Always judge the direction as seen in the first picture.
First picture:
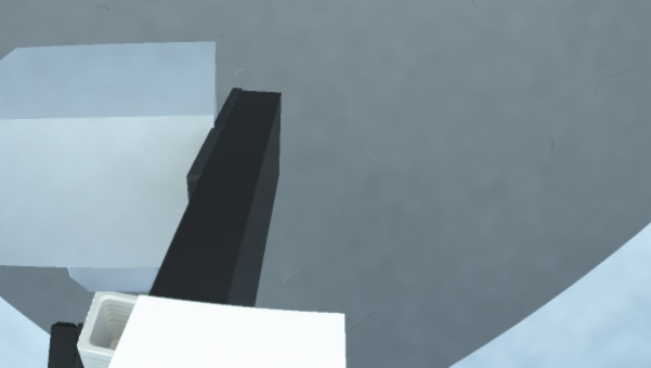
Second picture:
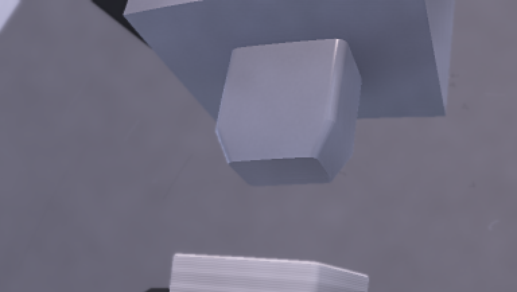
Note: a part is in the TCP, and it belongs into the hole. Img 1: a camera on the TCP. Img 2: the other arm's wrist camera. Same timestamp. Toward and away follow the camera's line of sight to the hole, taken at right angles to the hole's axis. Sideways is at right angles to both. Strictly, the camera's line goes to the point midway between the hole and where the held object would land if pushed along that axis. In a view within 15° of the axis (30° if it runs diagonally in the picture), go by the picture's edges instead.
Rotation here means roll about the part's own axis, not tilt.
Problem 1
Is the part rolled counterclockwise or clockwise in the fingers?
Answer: Counterclockwise
